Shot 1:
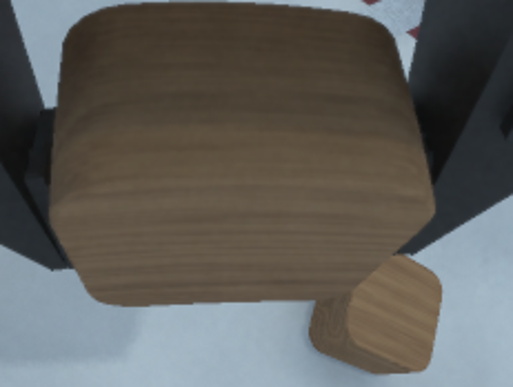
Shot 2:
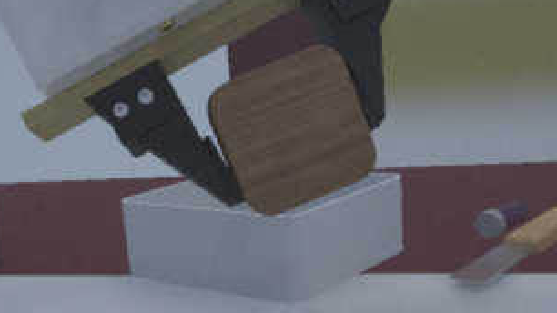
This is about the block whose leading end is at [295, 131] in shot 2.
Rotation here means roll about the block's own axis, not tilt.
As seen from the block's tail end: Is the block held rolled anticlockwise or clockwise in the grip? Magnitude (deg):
Anticlockwise, 6°
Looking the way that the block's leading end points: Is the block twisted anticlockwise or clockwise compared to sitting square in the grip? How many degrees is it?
Anticlockwise, 6°
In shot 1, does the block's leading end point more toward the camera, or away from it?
Toward
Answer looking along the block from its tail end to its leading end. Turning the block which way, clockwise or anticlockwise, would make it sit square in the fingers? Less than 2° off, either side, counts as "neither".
Clockwise
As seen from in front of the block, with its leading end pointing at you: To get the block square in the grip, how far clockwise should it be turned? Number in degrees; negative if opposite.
-6
